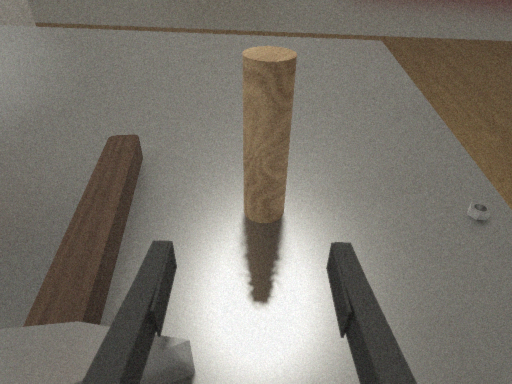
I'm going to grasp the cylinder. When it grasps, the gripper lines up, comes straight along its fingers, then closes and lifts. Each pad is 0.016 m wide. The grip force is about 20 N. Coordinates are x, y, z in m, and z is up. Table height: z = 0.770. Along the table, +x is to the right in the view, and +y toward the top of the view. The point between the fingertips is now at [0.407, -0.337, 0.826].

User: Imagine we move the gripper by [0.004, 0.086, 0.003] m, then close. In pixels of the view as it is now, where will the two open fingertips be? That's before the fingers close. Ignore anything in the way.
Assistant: [207, 147] and [312, 148]

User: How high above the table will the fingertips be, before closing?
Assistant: 0.059 m

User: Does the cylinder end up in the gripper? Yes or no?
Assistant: No

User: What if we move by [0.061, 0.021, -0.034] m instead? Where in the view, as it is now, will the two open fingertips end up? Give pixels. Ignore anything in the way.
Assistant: [305, 270] and [427, 271]

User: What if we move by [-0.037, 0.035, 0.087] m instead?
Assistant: [55, 6] and [241, 9]
